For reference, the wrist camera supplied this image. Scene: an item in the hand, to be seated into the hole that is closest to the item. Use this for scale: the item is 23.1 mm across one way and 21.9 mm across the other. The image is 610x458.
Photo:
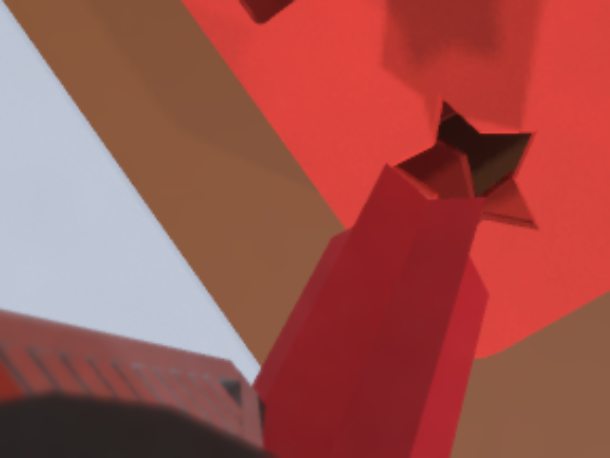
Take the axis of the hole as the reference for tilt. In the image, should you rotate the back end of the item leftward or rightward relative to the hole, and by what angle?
Leftward, 7°

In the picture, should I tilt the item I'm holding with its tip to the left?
No

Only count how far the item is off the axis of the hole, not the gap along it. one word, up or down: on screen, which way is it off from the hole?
down

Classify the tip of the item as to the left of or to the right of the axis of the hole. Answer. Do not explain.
left

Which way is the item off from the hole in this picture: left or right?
left

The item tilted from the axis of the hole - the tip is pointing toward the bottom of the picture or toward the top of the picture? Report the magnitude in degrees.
1° up

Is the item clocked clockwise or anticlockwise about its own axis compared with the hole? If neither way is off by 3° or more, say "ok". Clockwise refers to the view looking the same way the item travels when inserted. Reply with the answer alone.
ok

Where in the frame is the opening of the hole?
[467, 174]

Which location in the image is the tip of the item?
[416, 242]

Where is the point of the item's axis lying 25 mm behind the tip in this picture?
[383, 328]

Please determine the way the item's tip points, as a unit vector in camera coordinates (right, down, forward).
[0.26, -0.20, 0.94]

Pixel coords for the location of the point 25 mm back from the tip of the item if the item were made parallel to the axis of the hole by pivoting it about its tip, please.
[359, 322]

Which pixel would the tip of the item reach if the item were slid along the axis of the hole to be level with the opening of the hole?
[461, 179]
